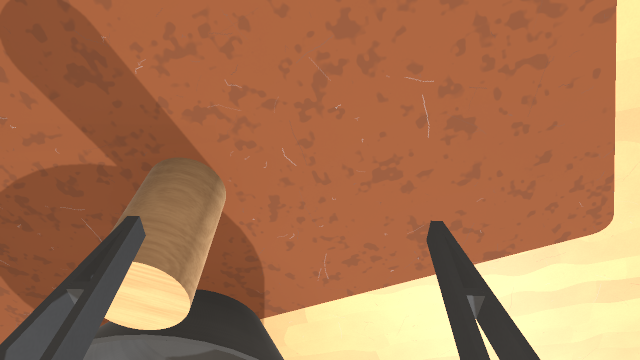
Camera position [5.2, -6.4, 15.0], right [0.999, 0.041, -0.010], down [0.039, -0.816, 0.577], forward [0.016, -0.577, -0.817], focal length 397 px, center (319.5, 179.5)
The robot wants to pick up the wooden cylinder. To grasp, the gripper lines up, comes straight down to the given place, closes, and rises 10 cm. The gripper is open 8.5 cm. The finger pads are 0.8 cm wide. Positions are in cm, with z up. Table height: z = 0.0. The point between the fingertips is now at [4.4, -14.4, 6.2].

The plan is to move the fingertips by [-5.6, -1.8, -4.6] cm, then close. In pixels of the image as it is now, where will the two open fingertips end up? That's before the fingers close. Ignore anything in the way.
[59, 179] and [263, 182]

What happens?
It slips out as the fingers close.
